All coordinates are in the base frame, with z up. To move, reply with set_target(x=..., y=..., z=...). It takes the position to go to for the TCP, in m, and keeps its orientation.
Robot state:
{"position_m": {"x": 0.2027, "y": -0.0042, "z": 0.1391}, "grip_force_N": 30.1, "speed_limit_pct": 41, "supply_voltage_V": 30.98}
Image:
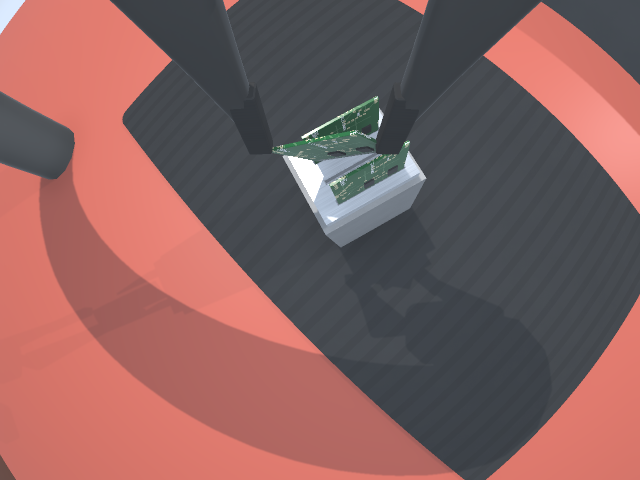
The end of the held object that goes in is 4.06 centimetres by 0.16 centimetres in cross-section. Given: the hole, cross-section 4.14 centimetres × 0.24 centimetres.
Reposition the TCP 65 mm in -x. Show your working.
Now at {"x": 0.2027, "y": -0.0042, "z": 0.1391}
Move by {"x": -0.0650, "y": 0.0000, "z": 0.0000}
x: 0.2027 - 0.0650 = 0.1377
y: -0.0042 + 0.0000 = -0.0042
z: 0.1391 + 0.0000 = 0.1391
Answer: set_target(x=0.1377, y=-0.0042, z=0.1391)
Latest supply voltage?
30.98 V
